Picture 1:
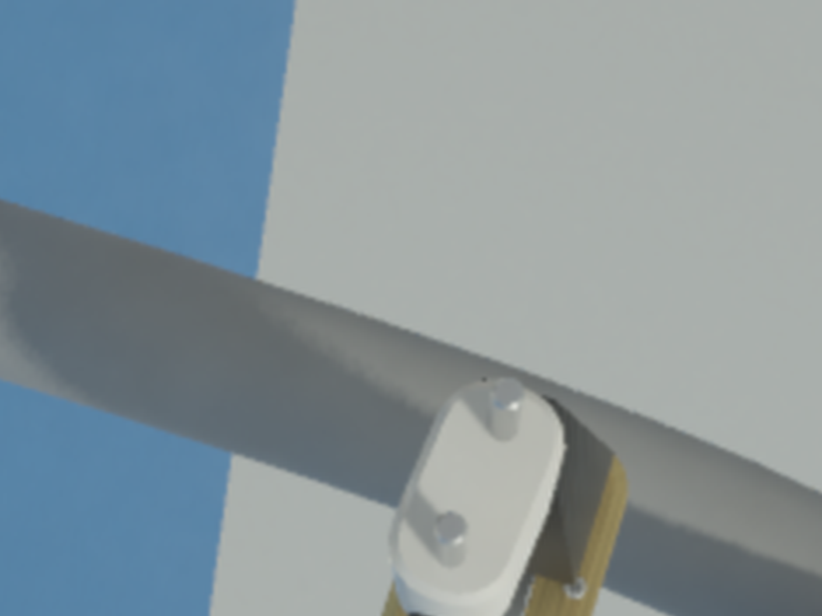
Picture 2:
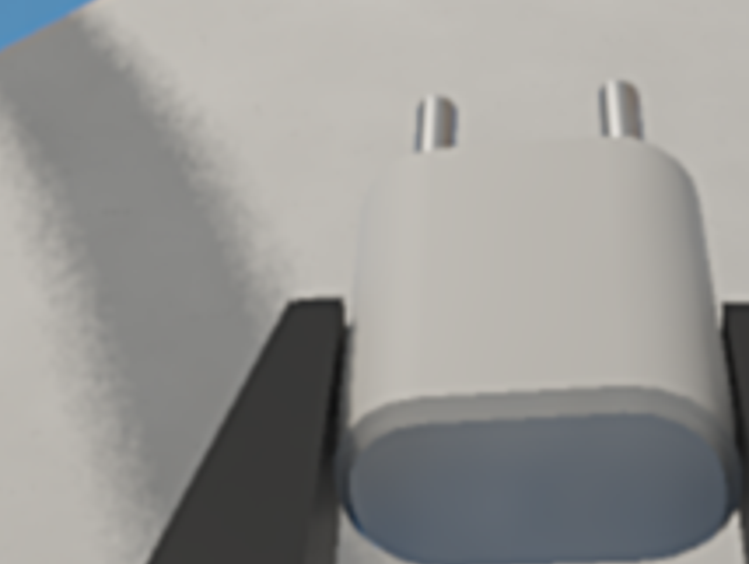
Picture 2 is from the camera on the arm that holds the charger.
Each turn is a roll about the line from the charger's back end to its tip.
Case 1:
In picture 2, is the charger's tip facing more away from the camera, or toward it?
Away

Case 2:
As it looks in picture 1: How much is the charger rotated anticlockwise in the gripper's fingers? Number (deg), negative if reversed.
-5

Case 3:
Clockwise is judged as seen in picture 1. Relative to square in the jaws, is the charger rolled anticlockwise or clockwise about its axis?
Clockwise

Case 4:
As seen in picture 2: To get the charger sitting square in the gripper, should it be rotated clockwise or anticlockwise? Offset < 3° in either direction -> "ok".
Clockwise

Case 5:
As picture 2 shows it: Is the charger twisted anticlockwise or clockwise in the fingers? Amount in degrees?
5° anticlockwise
